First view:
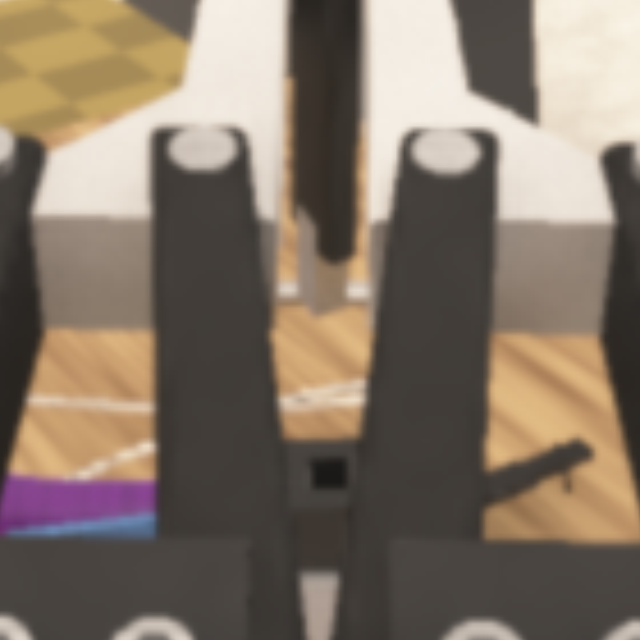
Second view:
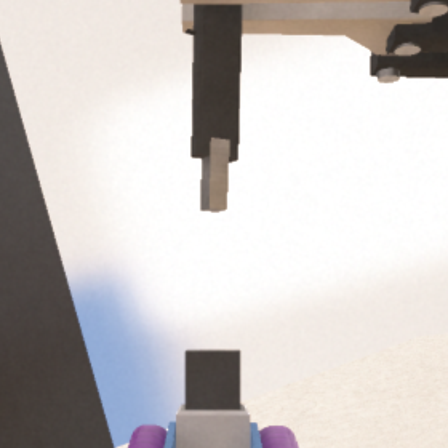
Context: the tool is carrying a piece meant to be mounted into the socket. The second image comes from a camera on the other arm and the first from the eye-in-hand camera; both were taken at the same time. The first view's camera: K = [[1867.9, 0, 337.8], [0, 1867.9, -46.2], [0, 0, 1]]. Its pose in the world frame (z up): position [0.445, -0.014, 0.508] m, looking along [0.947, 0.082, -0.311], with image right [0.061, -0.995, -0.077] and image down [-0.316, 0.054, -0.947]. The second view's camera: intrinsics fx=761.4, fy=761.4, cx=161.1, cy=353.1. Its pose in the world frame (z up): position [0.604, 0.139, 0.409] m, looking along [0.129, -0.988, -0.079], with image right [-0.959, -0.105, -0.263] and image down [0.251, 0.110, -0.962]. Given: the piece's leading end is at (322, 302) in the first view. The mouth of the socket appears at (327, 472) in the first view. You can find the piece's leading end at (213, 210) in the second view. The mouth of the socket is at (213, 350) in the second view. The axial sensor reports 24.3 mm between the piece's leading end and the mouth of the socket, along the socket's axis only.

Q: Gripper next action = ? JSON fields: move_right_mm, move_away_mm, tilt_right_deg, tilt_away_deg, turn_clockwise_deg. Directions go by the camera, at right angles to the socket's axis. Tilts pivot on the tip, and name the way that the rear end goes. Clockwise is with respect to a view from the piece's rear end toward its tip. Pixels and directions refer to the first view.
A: {"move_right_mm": -0.1, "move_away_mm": 0.1, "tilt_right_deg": -2, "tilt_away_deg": 1, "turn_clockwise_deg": 28}
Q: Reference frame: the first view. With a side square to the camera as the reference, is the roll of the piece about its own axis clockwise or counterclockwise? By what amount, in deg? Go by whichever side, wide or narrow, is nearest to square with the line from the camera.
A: Unclear from this view: somewhere between 10.0 degrees counterclockwise and 49.0 degrees counterclockwise. A closer look or another angle would help.
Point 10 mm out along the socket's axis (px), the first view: (324, 404)
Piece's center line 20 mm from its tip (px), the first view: (324, 144)
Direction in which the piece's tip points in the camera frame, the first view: [-0.01, 0.83, 0.56]
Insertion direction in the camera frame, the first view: [0.02, 0.84, 0.55]
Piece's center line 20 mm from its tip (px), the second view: (216, 95)
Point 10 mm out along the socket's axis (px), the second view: (213, 293)
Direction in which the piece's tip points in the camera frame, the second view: [-0.02, 1.00, 0.01]
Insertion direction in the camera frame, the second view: [0.00, 1.00, 0.04]
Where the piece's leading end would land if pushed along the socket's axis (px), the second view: (213, 350)
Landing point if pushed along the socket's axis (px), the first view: (328, 473)
